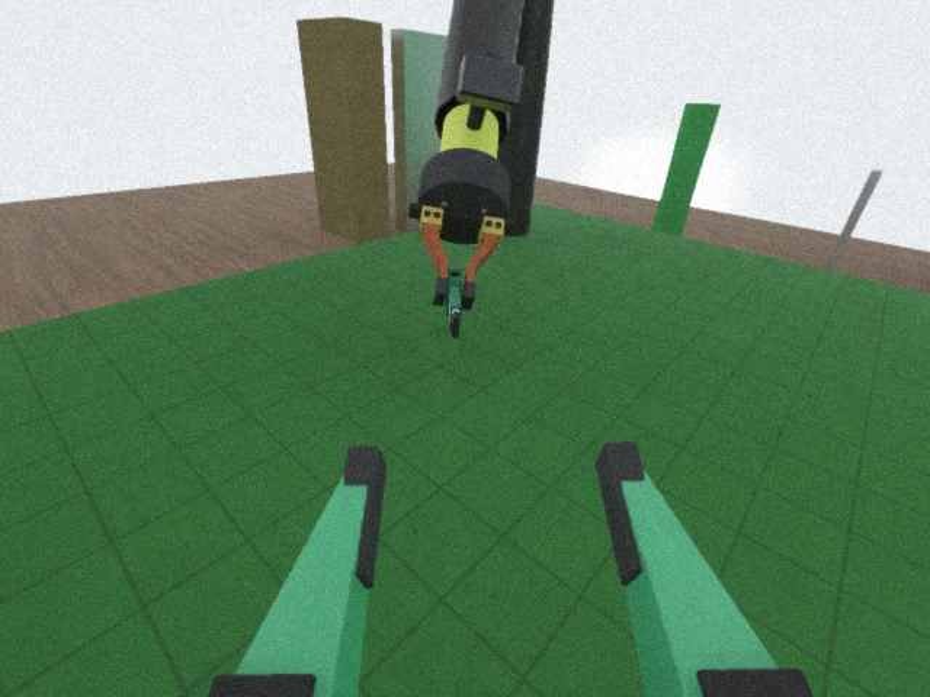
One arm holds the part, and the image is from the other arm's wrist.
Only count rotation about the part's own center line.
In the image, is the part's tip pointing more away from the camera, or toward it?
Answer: toward
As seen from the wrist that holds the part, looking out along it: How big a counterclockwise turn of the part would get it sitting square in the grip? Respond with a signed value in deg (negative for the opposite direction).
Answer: 7
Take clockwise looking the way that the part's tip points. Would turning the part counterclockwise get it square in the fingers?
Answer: yes
